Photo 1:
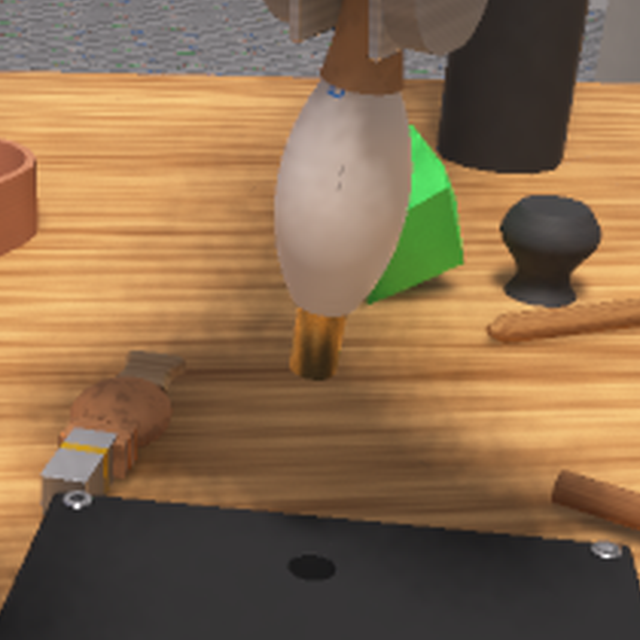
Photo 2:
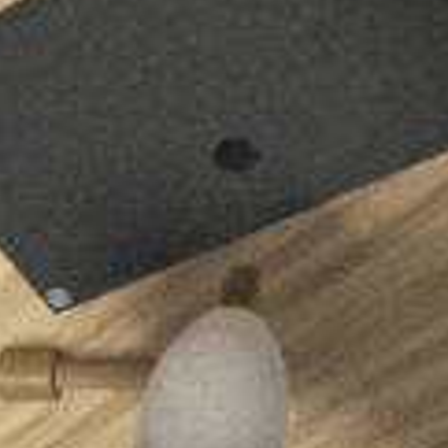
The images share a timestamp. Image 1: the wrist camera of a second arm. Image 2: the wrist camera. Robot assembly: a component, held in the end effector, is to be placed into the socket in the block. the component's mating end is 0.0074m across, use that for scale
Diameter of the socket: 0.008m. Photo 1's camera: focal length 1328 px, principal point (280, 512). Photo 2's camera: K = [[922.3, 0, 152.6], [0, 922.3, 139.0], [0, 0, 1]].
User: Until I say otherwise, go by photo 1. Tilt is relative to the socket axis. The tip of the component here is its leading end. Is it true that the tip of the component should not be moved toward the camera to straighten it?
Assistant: No

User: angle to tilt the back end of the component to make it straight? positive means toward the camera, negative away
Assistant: -6°

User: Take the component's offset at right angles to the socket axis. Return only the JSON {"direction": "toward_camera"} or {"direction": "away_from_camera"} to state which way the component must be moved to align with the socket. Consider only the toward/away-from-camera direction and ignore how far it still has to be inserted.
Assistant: {"direction": "toward_camera"}

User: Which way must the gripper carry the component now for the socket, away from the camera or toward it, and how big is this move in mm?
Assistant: Toward the camera, 2.3 mm.

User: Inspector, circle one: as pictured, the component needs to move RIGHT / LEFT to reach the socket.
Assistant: Right

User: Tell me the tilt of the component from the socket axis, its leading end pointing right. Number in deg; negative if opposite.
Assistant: -4
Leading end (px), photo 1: (312, 368)
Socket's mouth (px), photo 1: (312, 566)
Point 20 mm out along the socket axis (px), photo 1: (321, 461)
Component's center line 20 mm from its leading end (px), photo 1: (333, 249)
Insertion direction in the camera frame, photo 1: [-0.06, 0.86, 0.51]
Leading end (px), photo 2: (247, 283)
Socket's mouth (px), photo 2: (236, 156)
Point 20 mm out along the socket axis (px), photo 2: (230, 221)
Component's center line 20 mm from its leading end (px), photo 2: (225, 374)
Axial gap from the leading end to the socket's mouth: 34.7 mm
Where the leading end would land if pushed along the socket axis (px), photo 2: (254, 159)
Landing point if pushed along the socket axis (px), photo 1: (297, 558)
